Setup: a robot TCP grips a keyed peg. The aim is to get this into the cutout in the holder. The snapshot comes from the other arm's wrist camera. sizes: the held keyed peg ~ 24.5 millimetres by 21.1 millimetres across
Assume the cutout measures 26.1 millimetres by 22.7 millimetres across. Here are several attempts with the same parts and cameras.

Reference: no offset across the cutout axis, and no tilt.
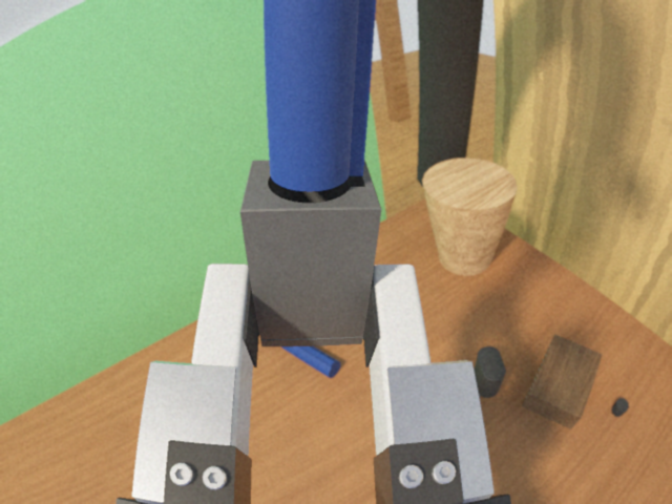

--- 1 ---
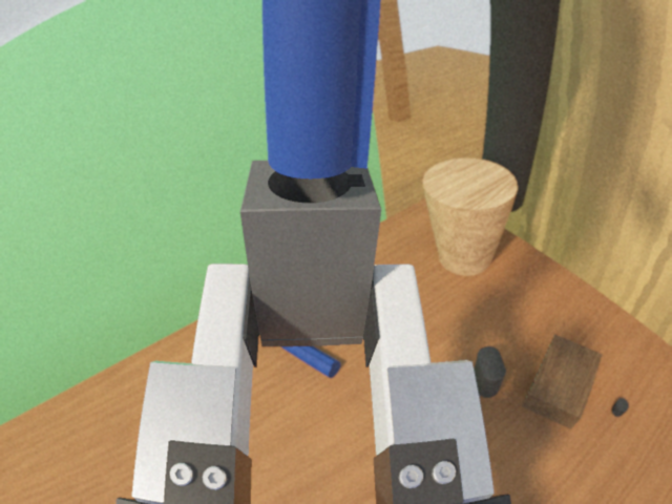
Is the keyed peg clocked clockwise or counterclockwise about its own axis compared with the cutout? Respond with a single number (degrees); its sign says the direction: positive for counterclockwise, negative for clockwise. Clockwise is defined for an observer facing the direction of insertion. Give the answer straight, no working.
-12

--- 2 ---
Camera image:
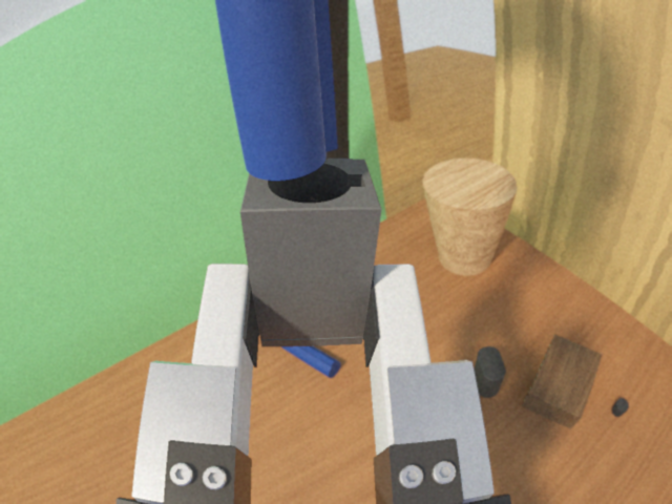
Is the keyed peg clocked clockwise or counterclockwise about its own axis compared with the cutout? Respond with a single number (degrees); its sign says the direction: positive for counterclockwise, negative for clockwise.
24

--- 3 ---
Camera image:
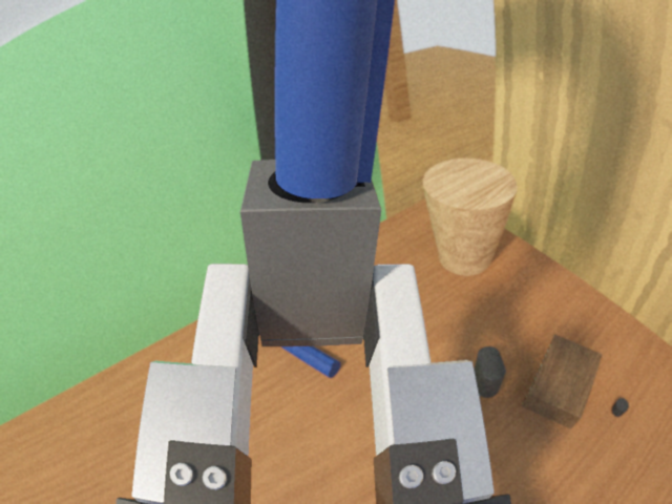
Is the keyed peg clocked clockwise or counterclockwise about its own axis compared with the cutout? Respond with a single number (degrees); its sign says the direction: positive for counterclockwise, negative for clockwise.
1

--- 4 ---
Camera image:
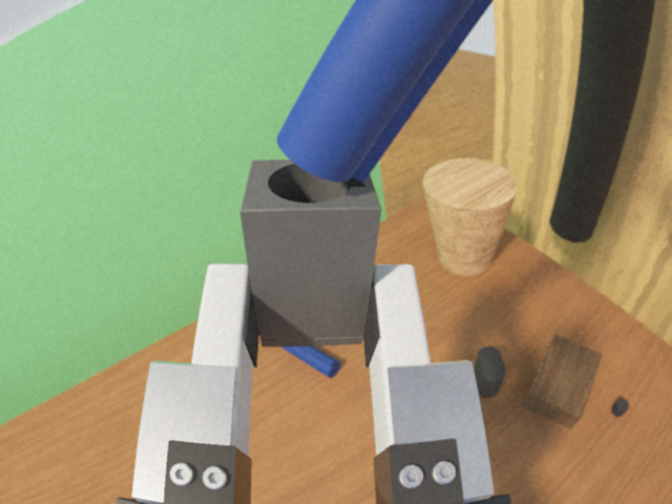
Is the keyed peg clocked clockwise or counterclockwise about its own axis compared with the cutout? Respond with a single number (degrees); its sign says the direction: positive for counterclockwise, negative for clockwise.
-1

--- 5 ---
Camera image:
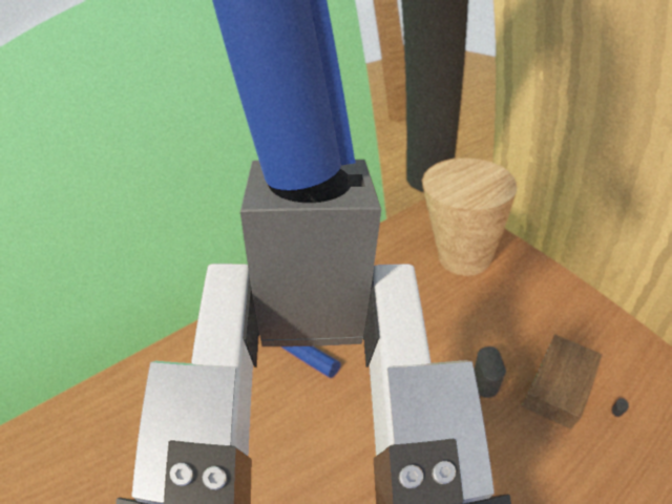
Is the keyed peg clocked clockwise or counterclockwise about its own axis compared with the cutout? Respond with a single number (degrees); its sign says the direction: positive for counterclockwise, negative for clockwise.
0

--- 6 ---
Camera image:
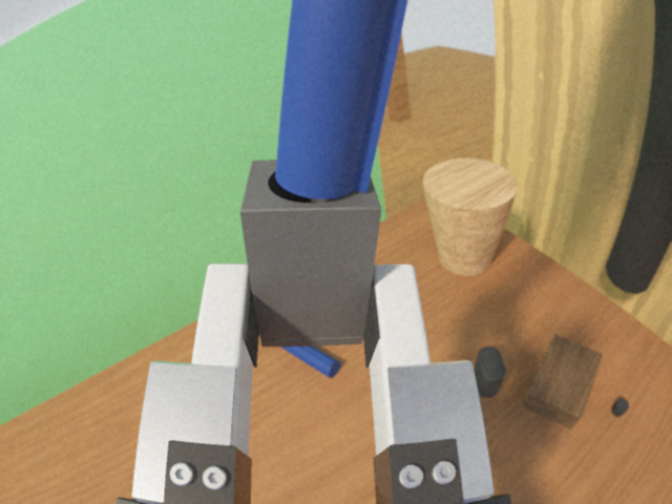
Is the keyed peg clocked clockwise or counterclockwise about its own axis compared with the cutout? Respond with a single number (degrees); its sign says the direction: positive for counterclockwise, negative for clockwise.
-13
